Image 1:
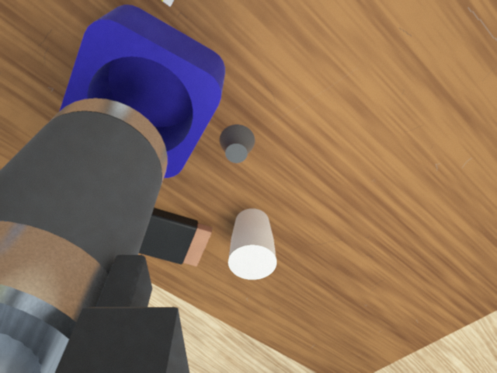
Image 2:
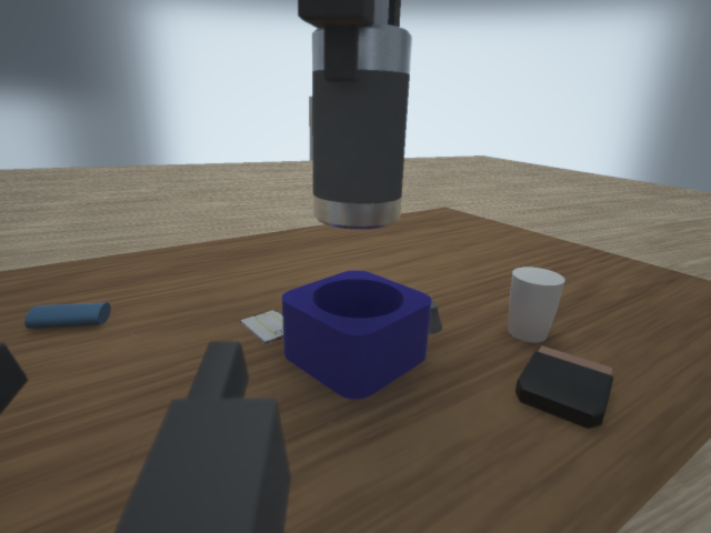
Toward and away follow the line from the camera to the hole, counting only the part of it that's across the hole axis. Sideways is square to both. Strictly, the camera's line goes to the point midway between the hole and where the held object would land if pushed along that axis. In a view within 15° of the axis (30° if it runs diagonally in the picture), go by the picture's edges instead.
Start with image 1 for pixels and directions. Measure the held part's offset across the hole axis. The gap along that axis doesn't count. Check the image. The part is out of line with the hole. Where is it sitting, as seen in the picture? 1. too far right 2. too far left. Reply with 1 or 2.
2
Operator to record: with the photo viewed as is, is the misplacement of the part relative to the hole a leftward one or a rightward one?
Leftward
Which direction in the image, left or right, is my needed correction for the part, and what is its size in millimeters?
Right, 1.7 mm
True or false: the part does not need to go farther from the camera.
False
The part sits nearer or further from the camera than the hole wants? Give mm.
Nearer, 0.9 mm.
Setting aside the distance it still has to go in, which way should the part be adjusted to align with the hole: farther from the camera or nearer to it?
Farther
